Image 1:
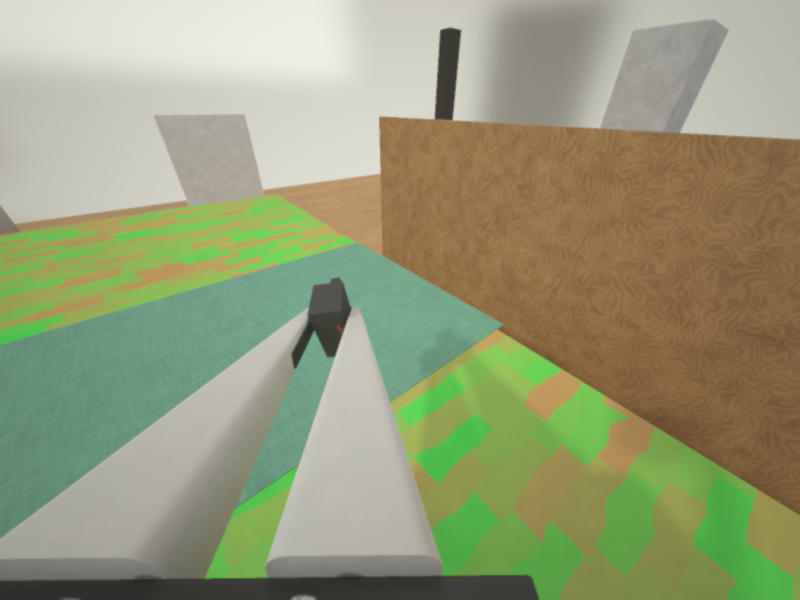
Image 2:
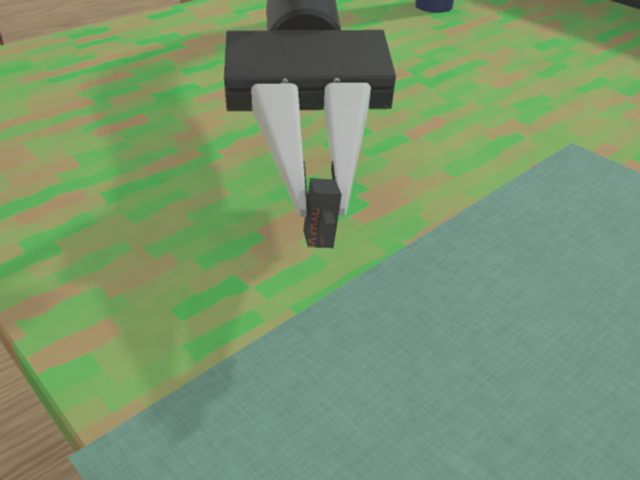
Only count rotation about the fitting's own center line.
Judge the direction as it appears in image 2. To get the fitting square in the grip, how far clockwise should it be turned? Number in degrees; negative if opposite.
-7
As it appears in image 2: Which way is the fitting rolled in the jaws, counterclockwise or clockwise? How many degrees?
Clockwise, 7°
